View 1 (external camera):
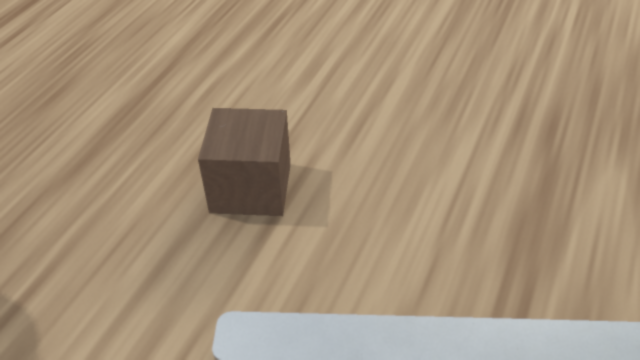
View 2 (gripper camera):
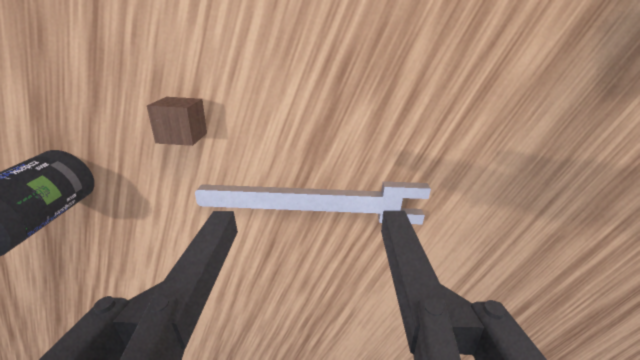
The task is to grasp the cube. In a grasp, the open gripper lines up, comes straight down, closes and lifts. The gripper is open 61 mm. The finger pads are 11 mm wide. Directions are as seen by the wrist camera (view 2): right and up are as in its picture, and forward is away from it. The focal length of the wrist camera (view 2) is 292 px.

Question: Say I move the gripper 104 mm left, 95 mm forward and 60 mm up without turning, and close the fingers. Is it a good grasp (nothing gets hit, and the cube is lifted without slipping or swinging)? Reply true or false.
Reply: true

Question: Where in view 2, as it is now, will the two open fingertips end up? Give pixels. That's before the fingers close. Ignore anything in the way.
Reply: (133, 123) and (214, 121)

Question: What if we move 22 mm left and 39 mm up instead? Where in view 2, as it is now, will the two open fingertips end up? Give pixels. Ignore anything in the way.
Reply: (184, 129) and (329, 127)

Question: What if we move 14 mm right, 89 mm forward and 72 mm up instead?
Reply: (289, 104) and (374, 103)
